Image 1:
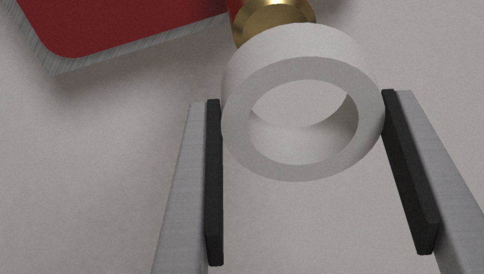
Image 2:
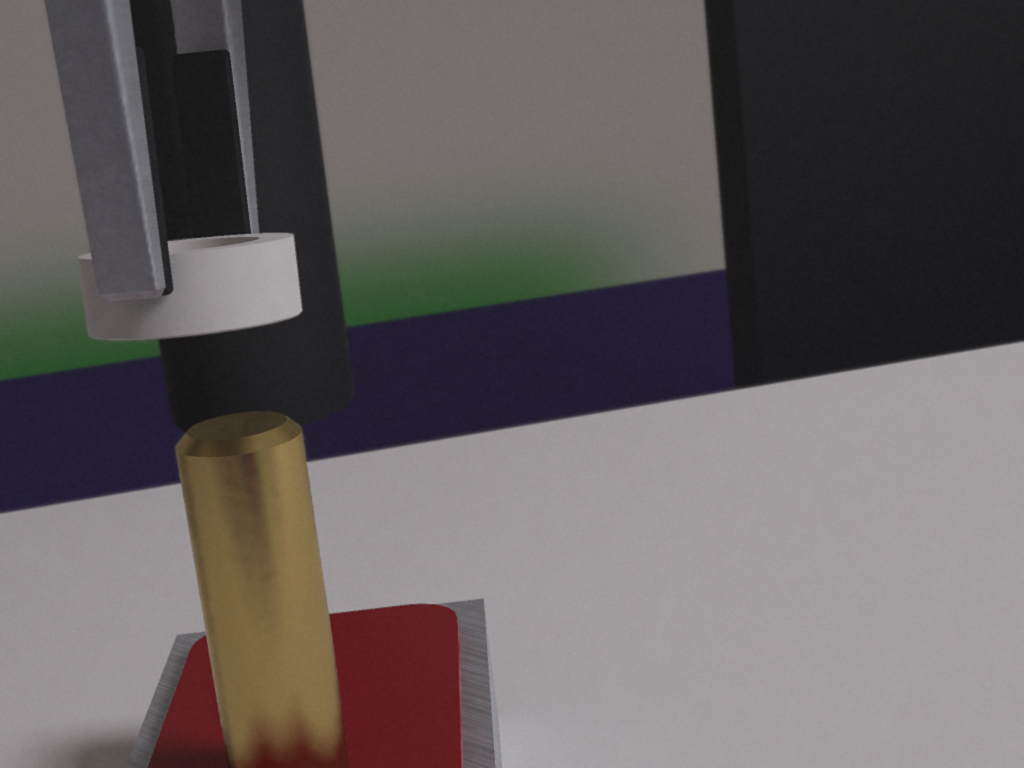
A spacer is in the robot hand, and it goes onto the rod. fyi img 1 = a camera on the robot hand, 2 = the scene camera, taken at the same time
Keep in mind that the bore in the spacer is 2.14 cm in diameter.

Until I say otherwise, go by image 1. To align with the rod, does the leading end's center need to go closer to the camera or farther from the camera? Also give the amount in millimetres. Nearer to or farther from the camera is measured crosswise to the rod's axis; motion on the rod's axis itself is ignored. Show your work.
Image 1: leading end at (296, 88), rod at (275, 33)
Image 2: leading end at (196, 323), rod at (237, 425)
Let g be the gap along the axis, d the offset away from image 1's camera, and s the offset to the right in image 1
s ≈ 0.9 mm
In image 1 it looks 11.9 mm out along the axis: 0.54 g + 0.84 d - 0.01 s = 11.9
In image 2 it looks 15.8 mm out along the axis: 0.97 g + 0.03 d - 0.24 s = 15.8
Solving: g = 16.4 mm, d = 3.6 mm
Final answer: 3.6 mm closer
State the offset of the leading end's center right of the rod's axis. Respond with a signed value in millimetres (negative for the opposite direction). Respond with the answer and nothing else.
0.9
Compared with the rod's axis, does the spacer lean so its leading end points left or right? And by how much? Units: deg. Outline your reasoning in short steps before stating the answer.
Leading end at (296, 88)
10 mm back along its center line: (301, 119)
If it were straight, that would be at (306, 119)
The difference has a component of 4.3 px left
At about 5.21 px/mm, that's 4.3 / 5.21 = 0.8 mm
Its back end leans asin(0.8 / 10) = 5° that way, so its leading end points right
Final answer: 5° right
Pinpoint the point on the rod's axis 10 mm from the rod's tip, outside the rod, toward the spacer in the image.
(283, 59)
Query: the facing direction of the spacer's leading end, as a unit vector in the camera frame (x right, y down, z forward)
[-0.03, -0.66, 0.75]
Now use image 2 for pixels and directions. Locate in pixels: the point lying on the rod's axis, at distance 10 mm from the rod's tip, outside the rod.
(227, 361)
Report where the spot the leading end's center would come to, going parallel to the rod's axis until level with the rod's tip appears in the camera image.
(213, 429)
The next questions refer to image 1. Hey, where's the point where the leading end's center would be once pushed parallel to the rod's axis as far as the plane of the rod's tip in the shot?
(283, 45)
